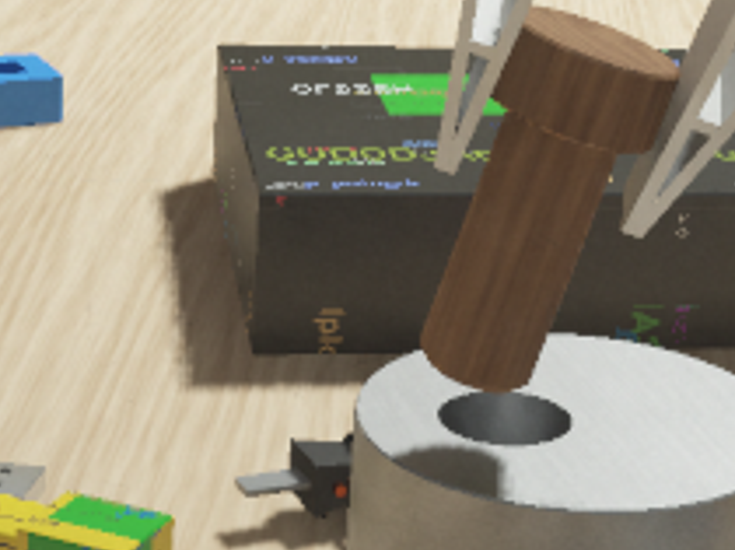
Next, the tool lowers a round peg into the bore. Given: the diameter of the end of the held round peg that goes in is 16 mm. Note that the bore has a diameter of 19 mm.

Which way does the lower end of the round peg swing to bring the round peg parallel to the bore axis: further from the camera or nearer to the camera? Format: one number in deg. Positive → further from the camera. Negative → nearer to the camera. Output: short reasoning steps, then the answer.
If it were straight, the round peg would be seen about 68° from end-on
It's seen about 70° from end-on
Its rear end leans 70 - 68 = 2° further from the camera, so its lower end points nearer to the camera
Answer: 2
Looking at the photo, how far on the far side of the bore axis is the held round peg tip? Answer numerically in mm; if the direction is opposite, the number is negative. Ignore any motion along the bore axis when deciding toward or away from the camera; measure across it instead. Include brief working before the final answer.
Lower end at [470, 370], bore at [505, 417]
Gap along the axis ≈ 10.6 mm
Pushed straight in, it lands at [466, 443]
Its miss has a component of 28.2 px nearer to the camera
Scale that way ≈ 2.97 px/mm
Offset = 28.2 / 2.97 = 9.5 mm
Answer: -9.5
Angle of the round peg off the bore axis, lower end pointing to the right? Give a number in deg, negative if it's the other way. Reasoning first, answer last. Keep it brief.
Lower end at [470, 370]
30 mm back along its center line: [547, 168]
If it were straight, that would be at [484, 156]
The difference has a component of 64.6 px to the right
At about 7.53 px/mm, that's 64.6 / 7.53 = 8.6 mm
Its rear end leans asin(8.6 / 30) = 17° that way, so its lower end points to the left
Answer: -17
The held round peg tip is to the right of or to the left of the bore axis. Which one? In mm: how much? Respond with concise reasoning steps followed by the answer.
Lower end at [470, 370], bore at [505, 417]
Gap along the axis ≈ 10.6 mm
Pushed straight in, it lands at [466, 443]
Its miss has a component of 37.1 px to the left
Scale that way ≈ 7.25 px/mm
Offset = 37.1 / 7.25 = 5.1 mm
Answer: left, 5.1 mm
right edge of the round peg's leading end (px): [514, 385]
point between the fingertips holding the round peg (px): [540, 181]
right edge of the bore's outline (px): [572, 422]
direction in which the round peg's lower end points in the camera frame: [-0.34, 0.92, 0.16]
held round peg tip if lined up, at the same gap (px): [509, 346]
